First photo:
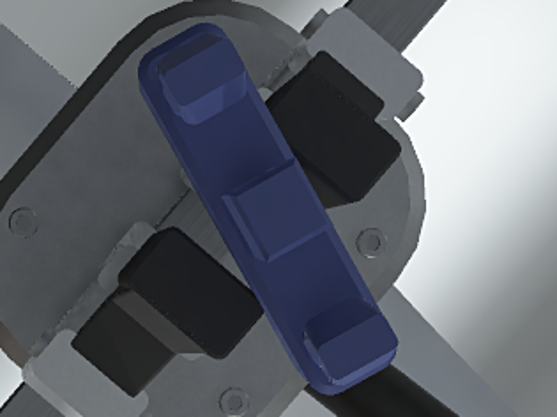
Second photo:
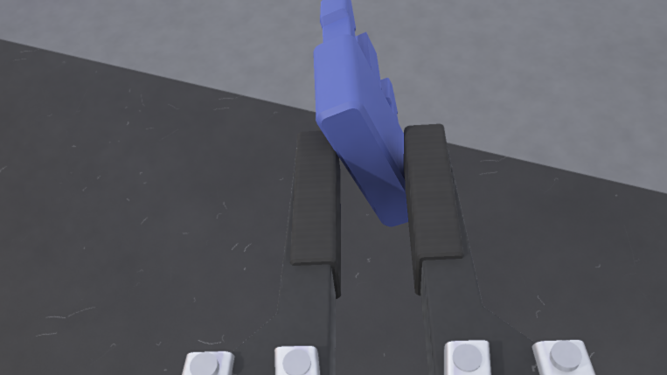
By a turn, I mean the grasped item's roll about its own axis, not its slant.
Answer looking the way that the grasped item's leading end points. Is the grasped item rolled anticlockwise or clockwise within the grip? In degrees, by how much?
20.0° anticlockwise
